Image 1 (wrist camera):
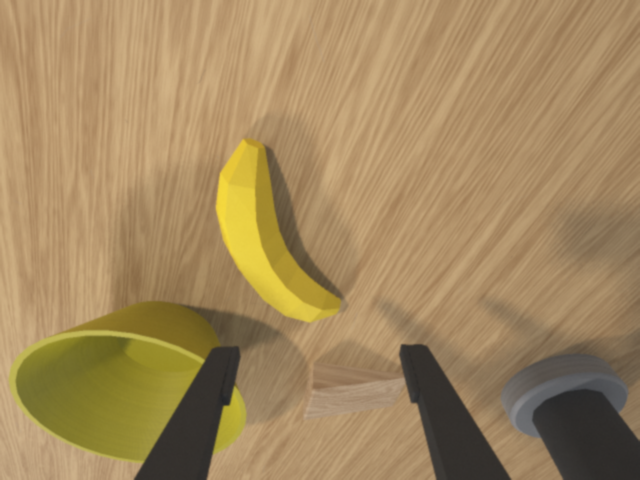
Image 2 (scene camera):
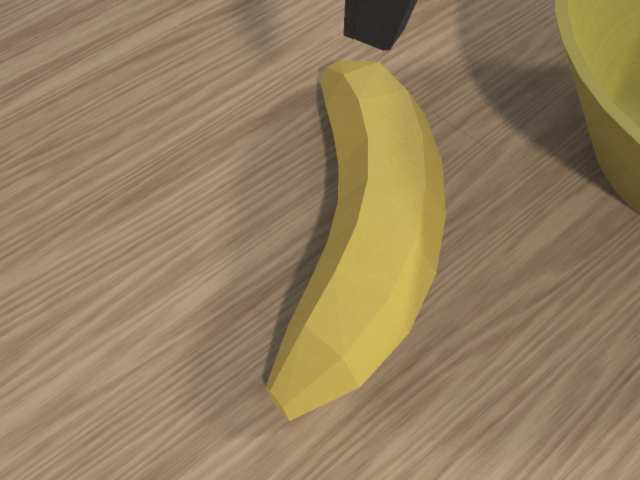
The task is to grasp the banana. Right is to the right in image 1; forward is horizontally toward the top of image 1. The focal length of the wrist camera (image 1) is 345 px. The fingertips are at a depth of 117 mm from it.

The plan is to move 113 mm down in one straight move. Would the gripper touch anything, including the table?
Yes.

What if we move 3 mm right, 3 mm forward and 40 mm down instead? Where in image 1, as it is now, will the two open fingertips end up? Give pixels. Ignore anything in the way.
(262, 272) and (387, 270)

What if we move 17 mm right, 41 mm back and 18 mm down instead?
(296, 379) and (416, 378)
